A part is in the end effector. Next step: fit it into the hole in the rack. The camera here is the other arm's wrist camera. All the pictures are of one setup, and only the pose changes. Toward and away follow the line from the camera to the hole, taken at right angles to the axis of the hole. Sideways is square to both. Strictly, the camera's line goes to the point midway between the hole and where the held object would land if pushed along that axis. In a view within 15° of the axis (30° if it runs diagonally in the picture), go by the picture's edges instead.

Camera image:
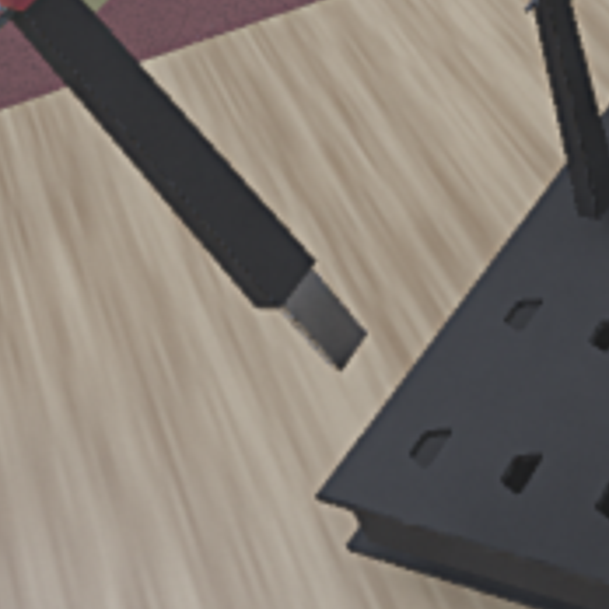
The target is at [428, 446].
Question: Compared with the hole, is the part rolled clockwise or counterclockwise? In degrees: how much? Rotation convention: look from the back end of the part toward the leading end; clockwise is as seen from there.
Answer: 0.0 degrees
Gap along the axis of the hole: 25 mm

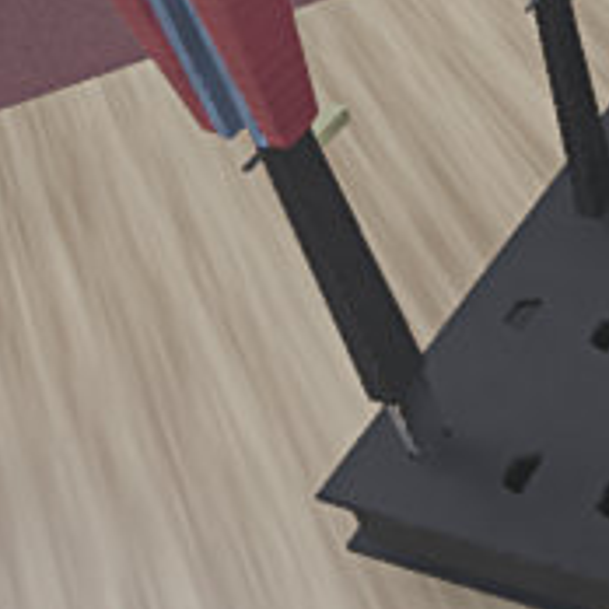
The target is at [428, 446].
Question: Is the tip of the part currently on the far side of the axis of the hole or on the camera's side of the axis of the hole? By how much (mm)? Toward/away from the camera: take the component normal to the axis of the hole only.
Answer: 0 mm
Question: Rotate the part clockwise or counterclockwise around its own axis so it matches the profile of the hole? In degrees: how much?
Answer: 0.0 degrees
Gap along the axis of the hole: 2 mm

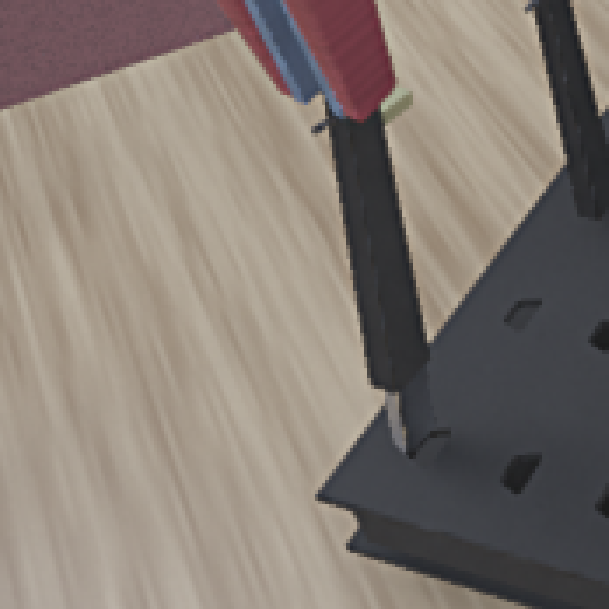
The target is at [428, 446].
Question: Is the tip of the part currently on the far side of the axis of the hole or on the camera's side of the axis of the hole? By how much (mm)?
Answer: Far side, 1 mm
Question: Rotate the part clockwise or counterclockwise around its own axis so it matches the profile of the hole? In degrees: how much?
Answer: Counterclockwise, 1.5 degrees
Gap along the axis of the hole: 2 mm

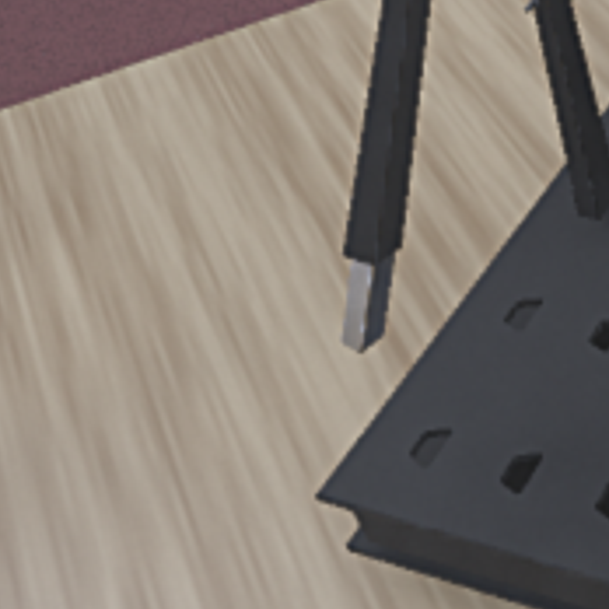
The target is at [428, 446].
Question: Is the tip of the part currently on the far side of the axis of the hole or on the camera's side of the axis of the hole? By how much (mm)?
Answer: Far side, 4 mm
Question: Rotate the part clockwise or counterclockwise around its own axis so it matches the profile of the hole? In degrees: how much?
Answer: Clockwise, 9.4 degrees
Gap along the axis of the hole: 24 mm

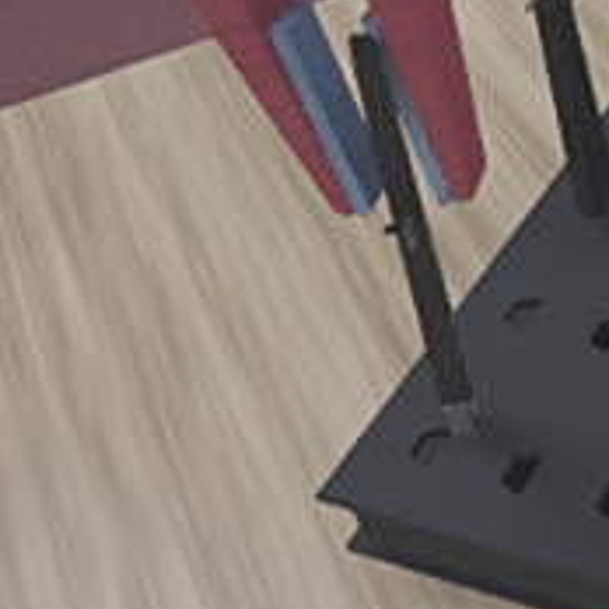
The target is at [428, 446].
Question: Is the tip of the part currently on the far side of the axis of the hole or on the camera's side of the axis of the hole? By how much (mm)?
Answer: 0 mm
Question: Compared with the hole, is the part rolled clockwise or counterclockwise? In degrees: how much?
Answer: Counterclockwise, 36.9 degrees
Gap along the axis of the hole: 3 mm

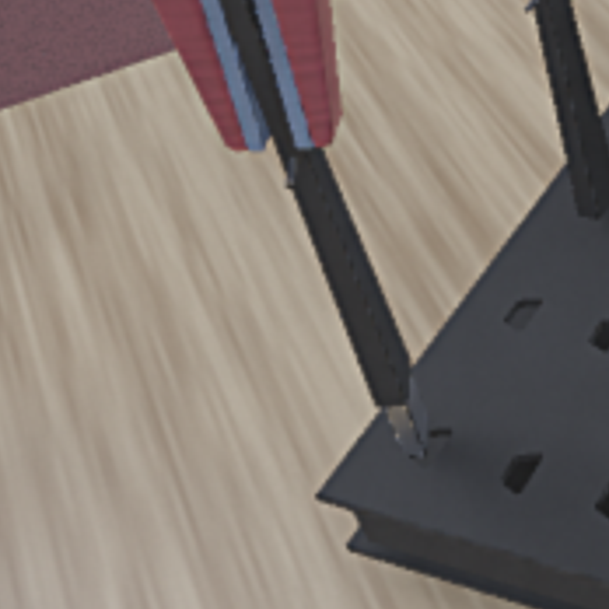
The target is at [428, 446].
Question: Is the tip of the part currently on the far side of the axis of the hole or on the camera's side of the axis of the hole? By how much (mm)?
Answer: Far side, 2 mm
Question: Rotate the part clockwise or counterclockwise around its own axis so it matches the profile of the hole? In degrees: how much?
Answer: Clockwise, 28.5 degrees
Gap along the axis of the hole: 0 mm

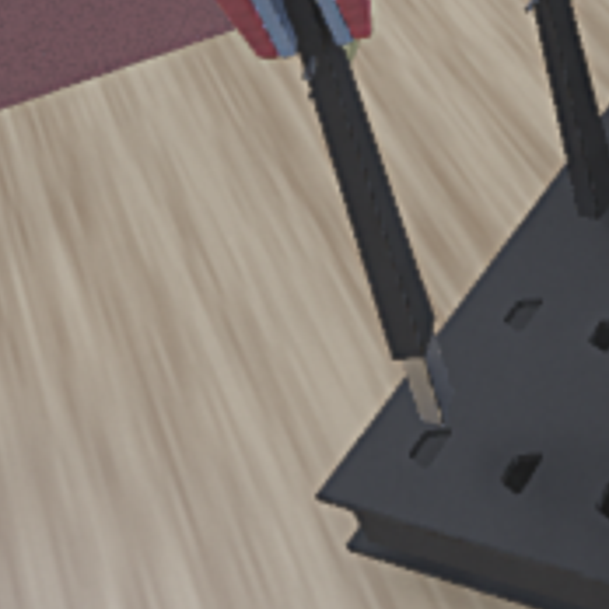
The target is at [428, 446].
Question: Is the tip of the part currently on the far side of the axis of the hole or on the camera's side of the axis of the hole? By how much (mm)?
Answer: Camera's side, 3 mm
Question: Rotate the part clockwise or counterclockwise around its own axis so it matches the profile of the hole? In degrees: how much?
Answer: Clockwise, 23.8 degrees
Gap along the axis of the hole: 10 mm

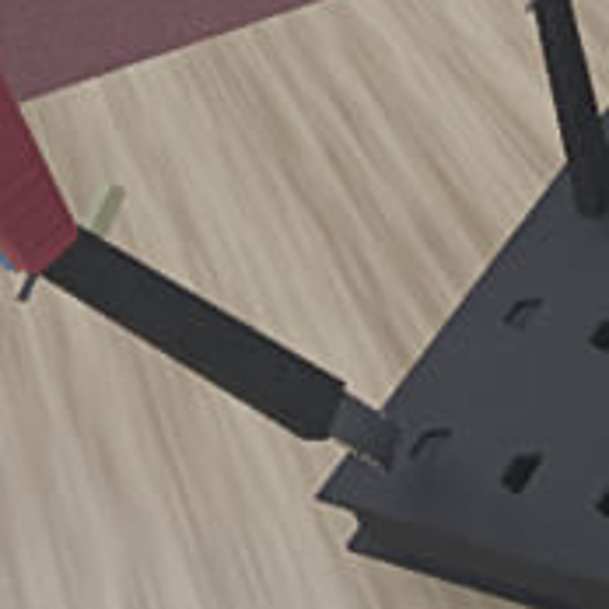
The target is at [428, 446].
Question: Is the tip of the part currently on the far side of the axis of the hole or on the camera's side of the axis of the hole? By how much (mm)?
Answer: Camera's side, 2 mm
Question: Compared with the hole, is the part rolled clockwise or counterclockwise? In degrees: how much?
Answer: Counterclockwise, 8.4 degrees
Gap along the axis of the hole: 5 mm
